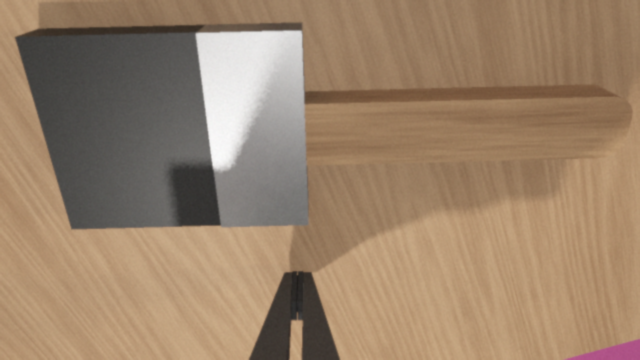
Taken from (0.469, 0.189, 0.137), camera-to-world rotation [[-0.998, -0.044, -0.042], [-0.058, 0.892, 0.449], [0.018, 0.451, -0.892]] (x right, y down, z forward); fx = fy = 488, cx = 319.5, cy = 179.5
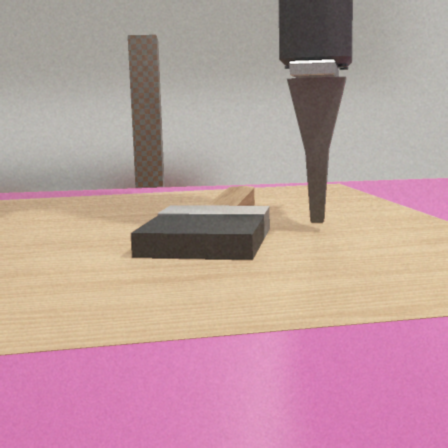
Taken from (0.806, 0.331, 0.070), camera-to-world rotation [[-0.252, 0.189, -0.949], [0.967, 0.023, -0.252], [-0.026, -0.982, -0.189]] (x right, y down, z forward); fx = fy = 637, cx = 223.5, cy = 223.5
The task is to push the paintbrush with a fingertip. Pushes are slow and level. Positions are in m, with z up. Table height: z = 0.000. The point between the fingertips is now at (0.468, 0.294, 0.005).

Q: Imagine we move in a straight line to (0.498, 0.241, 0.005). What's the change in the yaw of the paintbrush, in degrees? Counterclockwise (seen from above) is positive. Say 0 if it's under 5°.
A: -19

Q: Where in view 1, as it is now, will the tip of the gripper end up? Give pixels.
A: (202, 129)

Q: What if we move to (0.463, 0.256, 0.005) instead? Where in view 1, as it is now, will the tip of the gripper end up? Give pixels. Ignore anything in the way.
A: (321, 181)
